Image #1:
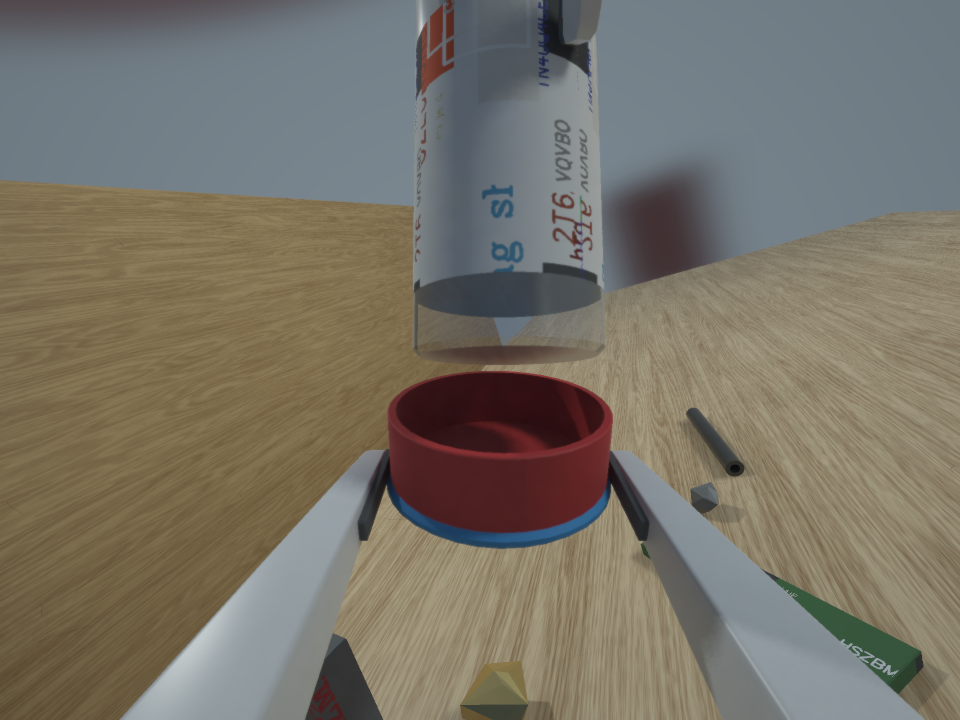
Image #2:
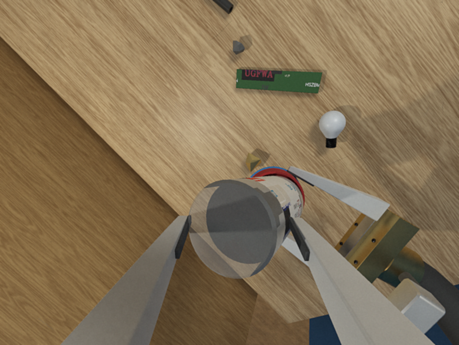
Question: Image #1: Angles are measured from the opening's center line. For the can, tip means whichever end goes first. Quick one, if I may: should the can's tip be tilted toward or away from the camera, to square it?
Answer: Away
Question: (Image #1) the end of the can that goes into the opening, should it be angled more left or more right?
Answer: left
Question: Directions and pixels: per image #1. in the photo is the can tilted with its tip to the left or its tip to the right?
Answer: right
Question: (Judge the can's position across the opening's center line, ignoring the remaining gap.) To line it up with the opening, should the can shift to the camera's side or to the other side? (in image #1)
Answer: the camera's side
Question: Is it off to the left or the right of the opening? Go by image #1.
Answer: right
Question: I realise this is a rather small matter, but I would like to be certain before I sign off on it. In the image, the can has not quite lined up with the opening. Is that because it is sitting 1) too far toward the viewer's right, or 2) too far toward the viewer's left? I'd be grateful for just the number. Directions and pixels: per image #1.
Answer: 1
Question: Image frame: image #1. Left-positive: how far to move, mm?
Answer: 2.4 mm
